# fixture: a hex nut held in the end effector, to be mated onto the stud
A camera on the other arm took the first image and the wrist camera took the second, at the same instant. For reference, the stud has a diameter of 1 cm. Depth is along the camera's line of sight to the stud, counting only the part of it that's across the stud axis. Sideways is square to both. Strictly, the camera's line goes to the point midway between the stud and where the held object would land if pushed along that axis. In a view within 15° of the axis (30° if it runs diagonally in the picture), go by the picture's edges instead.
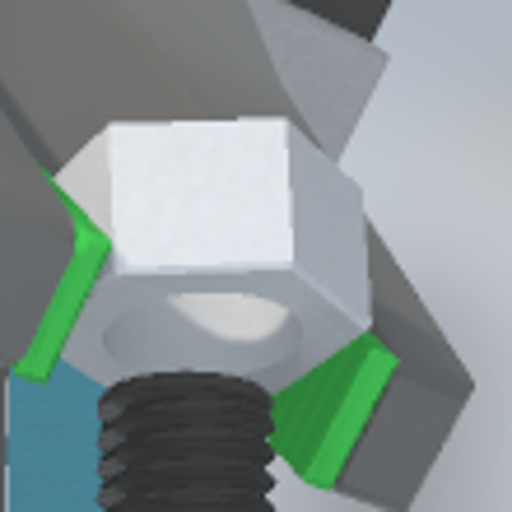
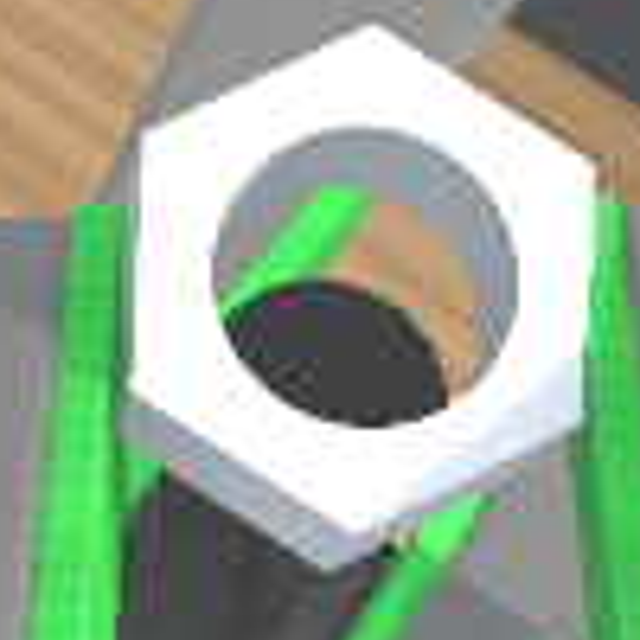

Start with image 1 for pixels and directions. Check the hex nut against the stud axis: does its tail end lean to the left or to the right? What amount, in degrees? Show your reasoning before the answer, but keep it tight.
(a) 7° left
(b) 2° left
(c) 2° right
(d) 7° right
Leading end at [202, 337]
10 mm back along its center line: [194, 171]
If it were straight, that would be at [202, 162]
The difference has a component of 7.8 px to the left
At about 18.13 px/mm, that's 7.8 / 18.13 = 0.4 mm
Its tail end leans asin(0.4 / 10) = 2° that way, so its leading end points to the right
Answer: b
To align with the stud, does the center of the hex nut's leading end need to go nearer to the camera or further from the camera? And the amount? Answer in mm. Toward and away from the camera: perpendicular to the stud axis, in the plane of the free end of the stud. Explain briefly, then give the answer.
Image 1: leading end at [202, 337], stud at [186, 397]
Image 2: leading end at [334, 328], stud at [323, 394]
Let g be the gap along the axis, d the offset away from image 1's camera, and s the offset to the right in image 1
s ≈ 0.9 mm
In image 1 it looks 3.2 mm out along the axis: 0.95 g - 0.31 d = 3.2
In image 2 it looks 2.4 mm out along the axis: 0.34 g - 0.93 d + 0.12 s = 2.4
Solving: g = 2.9 mm, d = -1.4 mm
Answer: Further, 1.4 mm
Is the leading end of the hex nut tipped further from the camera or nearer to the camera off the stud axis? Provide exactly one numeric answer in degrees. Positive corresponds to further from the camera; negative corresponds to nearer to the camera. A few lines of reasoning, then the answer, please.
Leading end at [202, 337]
10 mm back along its center line: [194, 171]
If it were straight, that would be at [202, 162]
The difference has a component of 7.5 px further from the camera
At about 7.23 px/mm, that's 7.5 / 7.23 = 1.0 mm
Its tail end leans asin(1.0 / 10) = 6° that way, so its leading end points nearer to the camera
Answer: -6
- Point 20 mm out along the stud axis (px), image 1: [186, 52]
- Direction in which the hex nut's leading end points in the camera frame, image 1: [0.04, 0.97, -0.25]
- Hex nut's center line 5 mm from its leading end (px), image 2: [352, 298]
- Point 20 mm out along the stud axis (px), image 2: [412, 207]
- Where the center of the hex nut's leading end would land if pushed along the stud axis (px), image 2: [322, 353]
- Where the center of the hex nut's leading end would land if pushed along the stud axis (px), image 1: [202, 389]
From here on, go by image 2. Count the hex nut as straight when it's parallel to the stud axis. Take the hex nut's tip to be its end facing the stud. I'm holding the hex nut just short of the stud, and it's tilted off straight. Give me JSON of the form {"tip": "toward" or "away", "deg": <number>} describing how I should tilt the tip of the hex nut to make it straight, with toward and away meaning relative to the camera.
{"tip": "toward", "deg": 6}
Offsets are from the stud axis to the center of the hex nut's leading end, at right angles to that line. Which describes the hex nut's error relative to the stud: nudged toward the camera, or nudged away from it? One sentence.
It's nudged away from the camera.
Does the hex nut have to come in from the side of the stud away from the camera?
Yes
